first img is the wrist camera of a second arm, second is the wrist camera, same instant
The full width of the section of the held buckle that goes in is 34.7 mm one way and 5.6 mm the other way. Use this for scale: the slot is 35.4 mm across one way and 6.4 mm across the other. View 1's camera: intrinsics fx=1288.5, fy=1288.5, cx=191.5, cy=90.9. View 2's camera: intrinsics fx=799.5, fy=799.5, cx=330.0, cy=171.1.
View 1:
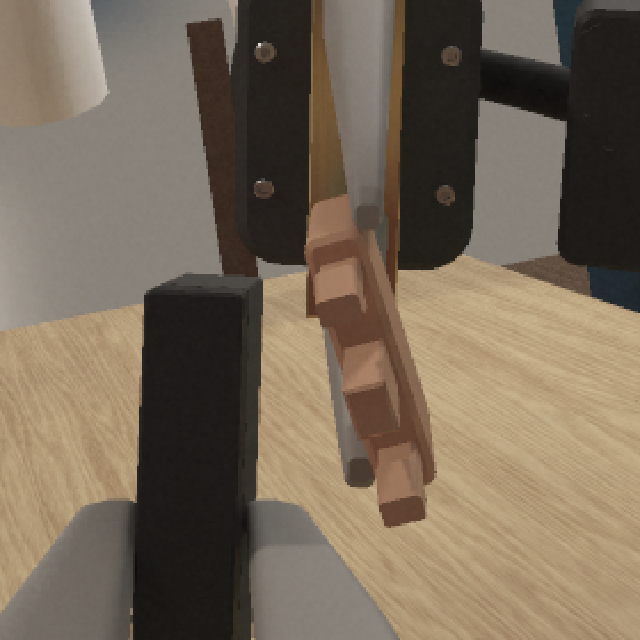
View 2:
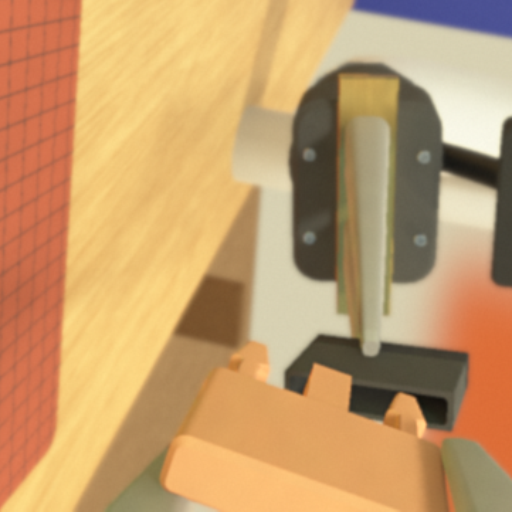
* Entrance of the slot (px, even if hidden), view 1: (215, 455)
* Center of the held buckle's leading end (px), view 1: (371, 412)
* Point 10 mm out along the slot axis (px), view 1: (225, 437)
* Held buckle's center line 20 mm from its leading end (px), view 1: (370, 356)
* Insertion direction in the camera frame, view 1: [-0.13, -0.08, -0.99]
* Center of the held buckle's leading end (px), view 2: (328, 382)
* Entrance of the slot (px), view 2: (366, 399)
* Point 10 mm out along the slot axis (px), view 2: (353, 420)
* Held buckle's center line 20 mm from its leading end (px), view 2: (318, 437)
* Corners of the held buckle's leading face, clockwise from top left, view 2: (250, 339), (416, 398), (405, 426), (240, 367)
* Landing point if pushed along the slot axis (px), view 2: (370, 327)
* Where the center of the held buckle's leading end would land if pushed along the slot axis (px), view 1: (373, 459)

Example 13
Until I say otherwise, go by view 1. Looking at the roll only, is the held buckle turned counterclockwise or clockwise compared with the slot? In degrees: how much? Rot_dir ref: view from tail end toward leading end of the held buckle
18.2° clockwise

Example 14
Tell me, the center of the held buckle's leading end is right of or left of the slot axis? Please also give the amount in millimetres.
16.6 mm right

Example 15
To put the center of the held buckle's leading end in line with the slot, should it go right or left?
Left

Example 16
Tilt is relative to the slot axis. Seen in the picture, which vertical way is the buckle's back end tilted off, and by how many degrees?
Up, 13.4°

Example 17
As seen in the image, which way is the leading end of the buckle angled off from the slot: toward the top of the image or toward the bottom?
bottom

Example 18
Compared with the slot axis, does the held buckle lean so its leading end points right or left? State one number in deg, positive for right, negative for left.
-0.4

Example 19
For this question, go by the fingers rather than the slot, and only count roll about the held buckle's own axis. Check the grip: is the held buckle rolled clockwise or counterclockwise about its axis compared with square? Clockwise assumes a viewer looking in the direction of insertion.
Clockwise
